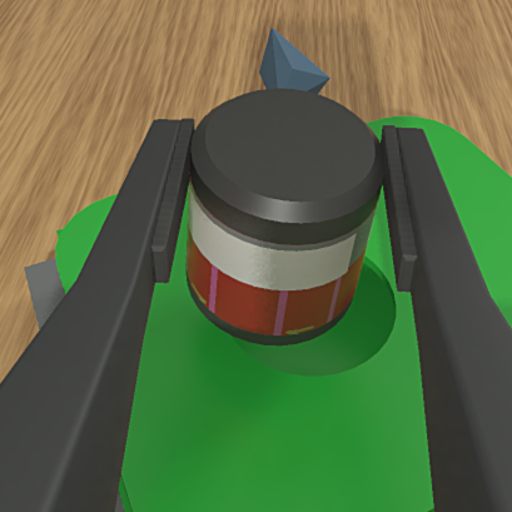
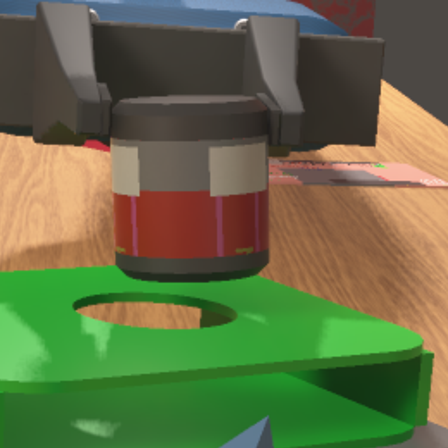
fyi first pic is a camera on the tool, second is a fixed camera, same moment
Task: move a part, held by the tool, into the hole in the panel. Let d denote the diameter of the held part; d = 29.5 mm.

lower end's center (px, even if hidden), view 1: [270, 278]
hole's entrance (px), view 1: [308, 299]
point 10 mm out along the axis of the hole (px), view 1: [311, 260]
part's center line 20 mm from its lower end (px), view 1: [282, 197]
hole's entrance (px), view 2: [155, 309]
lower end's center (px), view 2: [193, 273]
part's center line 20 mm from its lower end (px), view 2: [190, 165]
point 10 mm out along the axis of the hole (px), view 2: [157, 257]
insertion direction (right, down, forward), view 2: [-0.07, 0.92, 0.37]
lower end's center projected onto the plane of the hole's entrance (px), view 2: [191, 309]
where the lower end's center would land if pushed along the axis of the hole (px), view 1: [269, 305]

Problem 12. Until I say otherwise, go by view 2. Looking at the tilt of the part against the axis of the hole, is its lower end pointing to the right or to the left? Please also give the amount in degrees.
5 degrees right

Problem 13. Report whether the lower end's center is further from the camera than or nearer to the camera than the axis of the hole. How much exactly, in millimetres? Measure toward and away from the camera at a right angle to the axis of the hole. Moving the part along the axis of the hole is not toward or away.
2 mm further

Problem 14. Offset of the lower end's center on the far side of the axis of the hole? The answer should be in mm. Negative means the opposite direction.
2

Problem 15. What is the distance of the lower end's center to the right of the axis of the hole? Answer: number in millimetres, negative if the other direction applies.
7

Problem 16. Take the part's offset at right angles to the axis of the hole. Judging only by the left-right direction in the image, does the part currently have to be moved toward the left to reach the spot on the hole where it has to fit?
Yes

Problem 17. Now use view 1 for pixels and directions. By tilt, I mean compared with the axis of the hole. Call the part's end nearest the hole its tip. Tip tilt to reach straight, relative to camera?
3° toward the camera.

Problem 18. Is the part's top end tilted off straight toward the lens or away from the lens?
Toward the lens, 3 degrees.

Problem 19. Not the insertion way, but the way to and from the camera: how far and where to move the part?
2 mm farther from the camera
